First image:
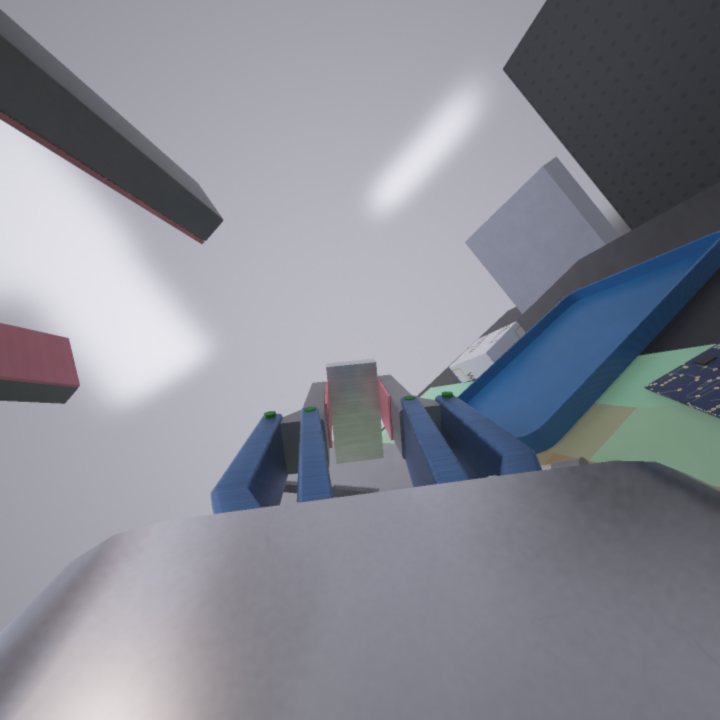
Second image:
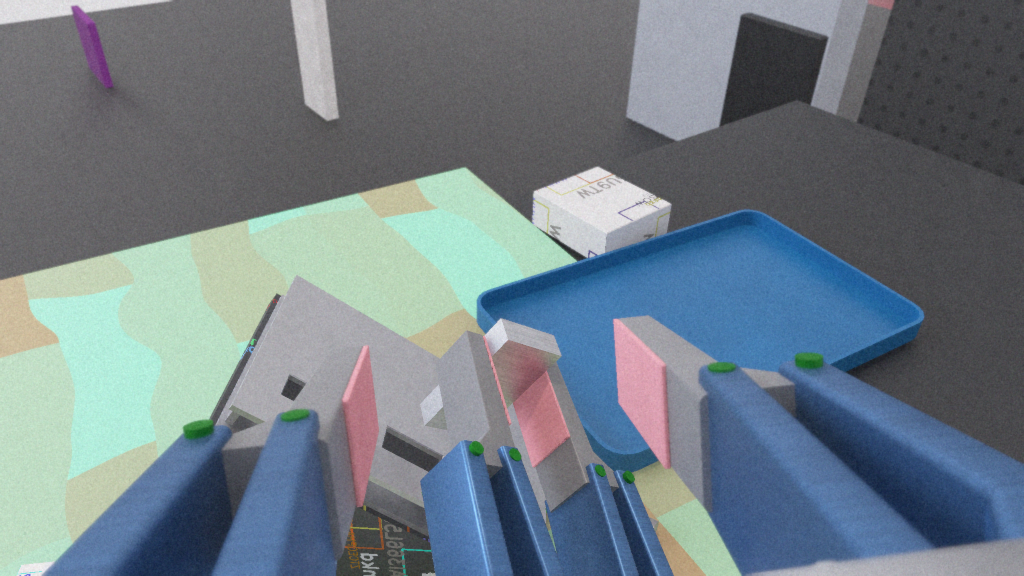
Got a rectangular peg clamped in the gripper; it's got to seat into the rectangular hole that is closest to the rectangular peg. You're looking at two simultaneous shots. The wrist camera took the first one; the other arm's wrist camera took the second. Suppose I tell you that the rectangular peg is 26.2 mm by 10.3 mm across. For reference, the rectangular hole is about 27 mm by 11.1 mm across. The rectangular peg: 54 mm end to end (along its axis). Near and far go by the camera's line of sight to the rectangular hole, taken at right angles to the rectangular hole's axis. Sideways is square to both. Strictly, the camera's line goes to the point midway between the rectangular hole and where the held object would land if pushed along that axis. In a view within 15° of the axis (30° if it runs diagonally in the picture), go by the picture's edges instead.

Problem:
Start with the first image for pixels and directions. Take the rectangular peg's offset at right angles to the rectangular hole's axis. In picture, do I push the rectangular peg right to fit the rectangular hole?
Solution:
No

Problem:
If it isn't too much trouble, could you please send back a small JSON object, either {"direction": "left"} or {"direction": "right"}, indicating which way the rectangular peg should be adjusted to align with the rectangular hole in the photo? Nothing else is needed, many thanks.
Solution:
{"direction": "left"}

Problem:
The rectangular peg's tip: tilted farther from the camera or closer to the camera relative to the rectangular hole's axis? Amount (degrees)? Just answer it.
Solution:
1° closer

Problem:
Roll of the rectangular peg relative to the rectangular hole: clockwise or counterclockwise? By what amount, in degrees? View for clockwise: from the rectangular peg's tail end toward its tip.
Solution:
21° counterclockwise

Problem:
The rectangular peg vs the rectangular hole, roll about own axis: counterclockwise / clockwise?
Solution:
Counterclockwise

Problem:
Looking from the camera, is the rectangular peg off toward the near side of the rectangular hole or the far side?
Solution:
Far side

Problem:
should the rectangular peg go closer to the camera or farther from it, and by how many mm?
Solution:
closer to the camera, 3.7 mm
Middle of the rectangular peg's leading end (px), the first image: [359, 456]
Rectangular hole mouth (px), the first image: [353, 492]
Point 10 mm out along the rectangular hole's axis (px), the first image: [351, 476]
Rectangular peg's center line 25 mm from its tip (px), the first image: [355, 414]
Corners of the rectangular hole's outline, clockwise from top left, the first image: [334, 484], [378, 488], [374, 500], [327, 496]
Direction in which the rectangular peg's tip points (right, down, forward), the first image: [0.09, 0.98, 0.19]
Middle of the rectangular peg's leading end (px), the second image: [449, 420]
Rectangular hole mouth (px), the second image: [413, 451]
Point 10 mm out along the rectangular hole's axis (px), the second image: [427, 438]
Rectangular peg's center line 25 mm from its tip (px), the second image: [485, 383]
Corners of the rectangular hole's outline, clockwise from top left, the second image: [387, 426], [442, 456], [439, 476], [382, 447]
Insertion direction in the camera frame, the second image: [-0.60, 0.63, 0.49]
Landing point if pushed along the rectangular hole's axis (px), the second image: [423, 446]
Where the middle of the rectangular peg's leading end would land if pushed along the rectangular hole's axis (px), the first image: [362, 487]
